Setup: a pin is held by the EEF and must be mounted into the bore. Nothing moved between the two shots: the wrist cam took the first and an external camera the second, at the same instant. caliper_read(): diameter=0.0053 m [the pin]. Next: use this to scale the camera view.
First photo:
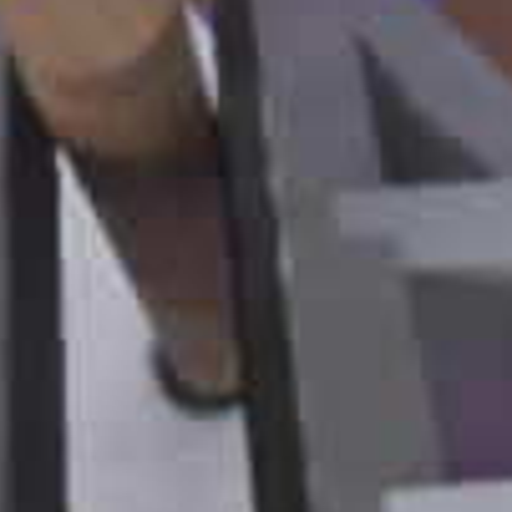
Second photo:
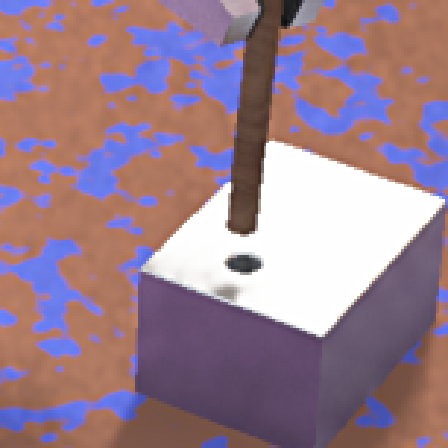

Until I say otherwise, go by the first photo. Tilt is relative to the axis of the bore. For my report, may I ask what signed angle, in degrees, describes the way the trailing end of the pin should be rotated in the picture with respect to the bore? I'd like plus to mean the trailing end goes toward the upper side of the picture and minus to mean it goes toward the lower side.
+2.6°
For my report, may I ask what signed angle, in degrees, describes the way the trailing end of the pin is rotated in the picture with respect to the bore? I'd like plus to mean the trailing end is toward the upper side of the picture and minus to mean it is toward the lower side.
-2.6°
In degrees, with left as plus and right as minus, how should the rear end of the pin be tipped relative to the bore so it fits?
-4.4°
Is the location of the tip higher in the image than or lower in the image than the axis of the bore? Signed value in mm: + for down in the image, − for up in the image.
0.6
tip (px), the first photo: (218, 339)
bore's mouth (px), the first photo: (208, 356)
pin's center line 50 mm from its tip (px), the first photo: (108, 50)
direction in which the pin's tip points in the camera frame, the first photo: [0.04, 0.35, 0.94]
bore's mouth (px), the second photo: (244, 262)
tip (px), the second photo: (241, 228)
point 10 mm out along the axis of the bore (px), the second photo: (246, 211)
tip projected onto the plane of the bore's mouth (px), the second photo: (240, 261)
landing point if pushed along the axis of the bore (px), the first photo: (217, 367)
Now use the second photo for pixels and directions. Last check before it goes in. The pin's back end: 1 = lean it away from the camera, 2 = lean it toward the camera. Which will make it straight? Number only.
2
